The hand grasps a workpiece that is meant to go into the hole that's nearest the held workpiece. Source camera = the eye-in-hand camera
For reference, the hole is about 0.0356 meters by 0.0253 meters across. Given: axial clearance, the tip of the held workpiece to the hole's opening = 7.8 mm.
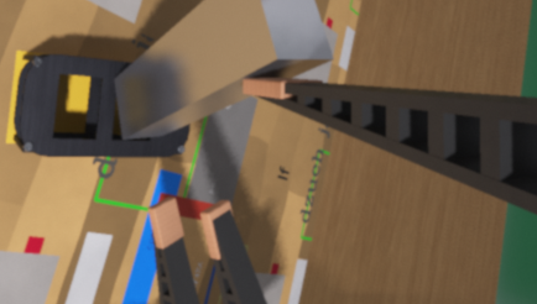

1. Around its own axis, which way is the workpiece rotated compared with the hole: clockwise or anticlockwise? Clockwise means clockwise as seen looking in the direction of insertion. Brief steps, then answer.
Across its tip, its midline runs from (133, 78) to (142, 137)
Matched to the hole, that would run from (136, 78) to (139, 137)
So it's rolled about 6° anticlockwise
So: anticlockwise

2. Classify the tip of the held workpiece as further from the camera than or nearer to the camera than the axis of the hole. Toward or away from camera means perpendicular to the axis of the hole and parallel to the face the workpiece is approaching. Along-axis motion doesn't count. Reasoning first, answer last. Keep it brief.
Tip at (138, 107), hole at (134, 110)
Gap along the axis ≈ 7.8 mm
Pushed straight in, it lands at (132, 106)
Its miss has a component of 2.9 px nearer to the camera
Scale that way ≈ 1.52 px/mm
Offset = 2.9 / 1.52 = 1.9 mm
So: nearer

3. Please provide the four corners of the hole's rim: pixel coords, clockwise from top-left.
(117, 79), (156, 82), (150, 141), (111, 140)

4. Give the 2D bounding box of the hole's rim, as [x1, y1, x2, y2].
[111, 79, 156, 141]

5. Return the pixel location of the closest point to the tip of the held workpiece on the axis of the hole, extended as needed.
(139, 112)

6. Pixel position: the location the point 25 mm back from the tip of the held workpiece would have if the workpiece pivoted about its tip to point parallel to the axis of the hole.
(157, 112)

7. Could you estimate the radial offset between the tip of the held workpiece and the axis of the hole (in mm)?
3.1
